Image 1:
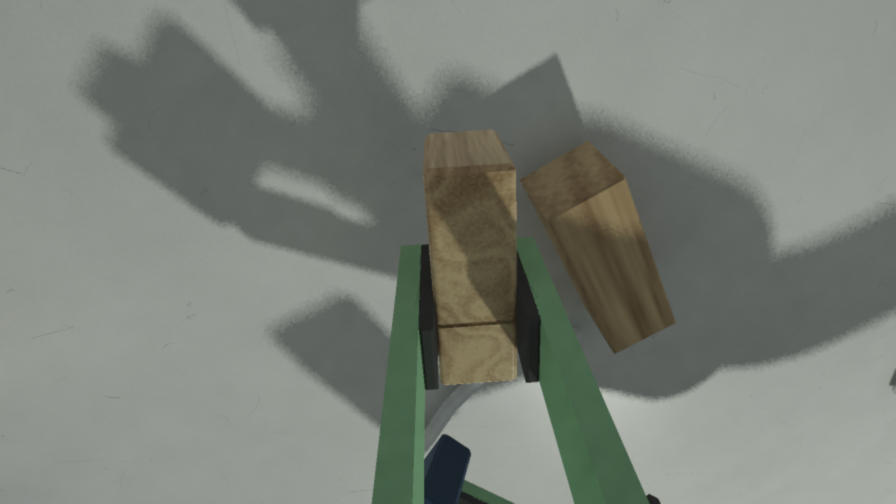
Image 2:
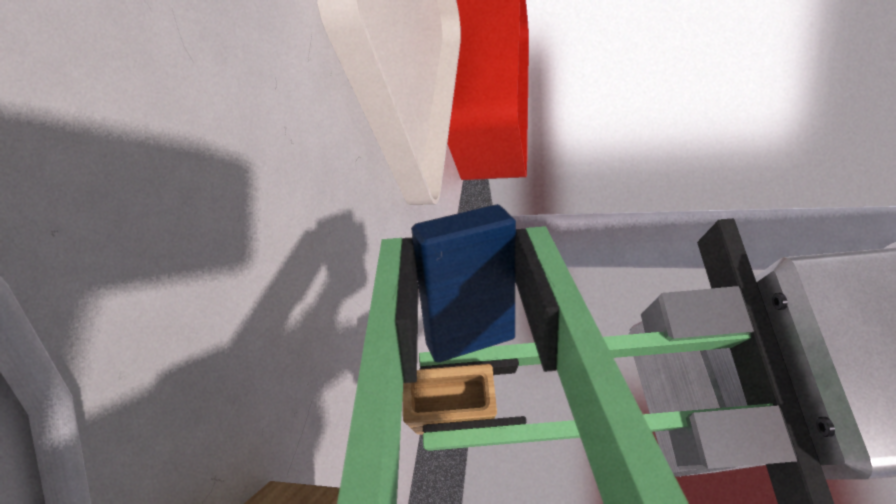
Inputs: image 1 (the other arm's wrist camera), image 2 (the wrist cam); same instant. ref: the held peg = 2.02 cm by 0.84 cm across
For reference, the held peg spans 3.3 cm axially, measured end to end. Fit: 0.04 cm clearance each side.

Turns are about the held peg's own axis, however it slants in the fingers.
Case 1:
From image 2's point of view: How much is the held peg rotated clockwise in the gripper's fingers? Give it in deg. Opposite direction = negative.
-17

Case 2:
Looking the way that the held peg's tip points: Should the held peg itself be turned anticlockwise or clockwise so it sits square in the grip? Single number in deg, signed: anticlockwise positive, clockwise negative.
-17
